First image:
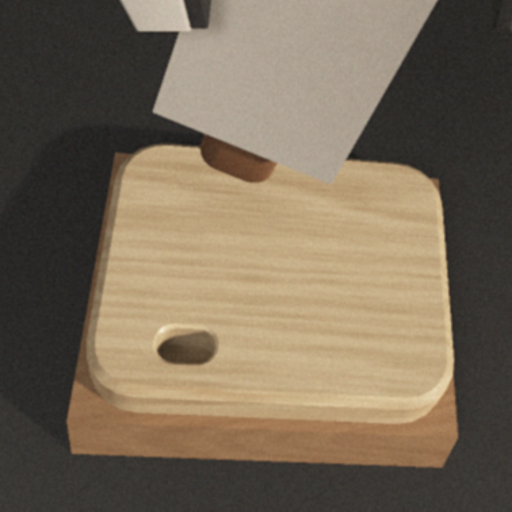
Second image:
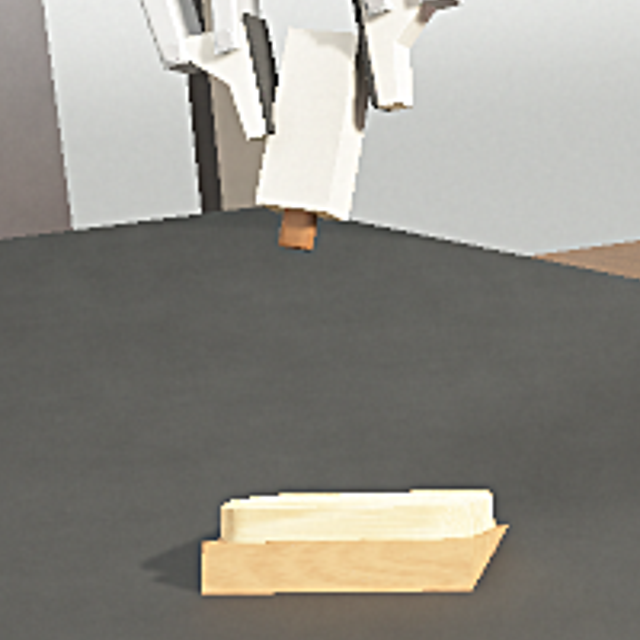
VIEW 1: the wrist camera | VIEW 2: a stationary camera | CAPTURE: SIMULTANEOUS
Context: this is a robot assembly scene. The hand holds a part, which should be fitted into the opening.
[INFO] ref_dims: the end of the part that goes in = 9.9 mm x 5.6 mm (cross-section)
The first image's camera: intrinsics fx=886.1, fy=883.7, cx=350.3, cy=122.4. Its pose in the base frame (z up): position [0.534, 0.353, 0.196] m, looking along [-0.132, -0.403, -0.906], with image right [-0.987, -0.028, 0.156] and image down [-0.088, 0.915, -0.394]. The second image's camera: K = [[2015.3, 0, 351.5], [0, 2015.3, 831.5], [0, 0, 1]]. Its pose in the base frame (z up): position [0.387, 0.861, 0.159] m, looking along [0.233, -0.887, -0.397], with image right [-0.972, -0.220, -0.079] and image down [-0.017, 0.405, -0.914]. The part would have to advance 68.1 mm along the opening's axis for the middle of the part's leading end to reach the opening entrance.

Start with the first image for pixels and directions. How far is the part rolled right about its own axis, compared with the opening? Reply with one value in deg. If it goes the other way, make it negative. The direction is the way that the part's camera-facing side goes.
-14
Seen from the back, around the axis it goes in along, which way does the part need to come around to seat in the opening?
Counterclockwise
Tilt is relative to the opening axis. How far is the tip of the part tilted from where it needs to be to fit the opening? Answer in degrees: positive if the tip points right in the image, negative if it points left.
-12°
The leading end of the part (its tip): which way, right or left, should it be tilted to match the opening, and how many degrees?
Right, 12°
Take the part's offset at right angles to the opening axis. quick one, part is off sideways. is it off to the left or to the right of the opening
to the right
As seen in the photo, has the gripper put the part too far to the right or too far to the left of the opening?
It has put it too far to the right.
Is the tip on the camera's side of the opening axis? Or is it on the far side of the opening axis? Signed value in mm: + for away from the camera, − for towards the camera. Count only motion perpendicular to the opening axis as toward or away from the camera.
-1.9
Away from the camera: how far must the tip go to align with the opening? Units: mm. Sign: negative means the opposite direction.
+1.9
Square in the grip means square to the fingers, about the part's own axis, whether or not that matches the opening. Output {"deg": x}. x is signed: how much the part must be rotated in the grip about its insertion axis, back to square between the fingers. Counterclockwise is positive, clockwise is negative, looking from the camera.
{"deg": 12}
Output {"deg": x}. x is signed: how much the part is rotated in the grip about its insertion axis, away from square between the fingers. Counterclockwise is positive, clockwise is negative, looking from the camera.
{"deg": -12}
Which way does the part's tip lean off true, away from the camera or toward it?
Toward
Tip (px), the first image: [235, 160]
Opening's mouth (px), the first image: [186, 344]
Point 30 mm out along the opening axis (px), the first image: [187, 275]
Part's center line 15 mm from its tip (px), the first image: [269, 84]
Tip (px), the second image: [294, 247]
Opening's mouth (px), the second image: [285, 500]
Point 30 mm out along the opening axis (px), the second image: [280, 391]
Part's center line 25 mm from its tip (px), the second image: [312, 154]
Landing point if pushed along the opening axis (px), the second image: [303, 500]
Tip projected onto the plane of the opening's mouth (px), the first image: [216, 354]
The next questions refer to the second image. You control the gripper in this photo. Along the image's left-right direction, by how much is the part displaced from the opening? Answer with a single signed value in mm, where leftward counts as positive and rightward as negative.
-5.2 mm
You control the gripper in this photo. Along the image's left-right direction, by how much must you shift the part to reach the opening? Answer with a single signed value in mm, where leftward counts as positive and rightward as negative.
+5.2 mm
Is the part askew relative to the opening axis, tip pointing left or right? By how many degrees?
13° left
